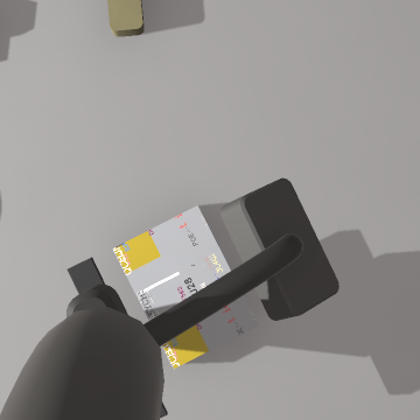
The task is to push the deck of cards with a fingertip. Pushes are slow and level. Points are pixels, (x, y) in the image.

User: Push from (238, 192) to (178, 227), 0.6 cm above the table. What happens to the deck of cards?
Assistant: It slides, and turns counterclockwise by about 20° (seen from above).
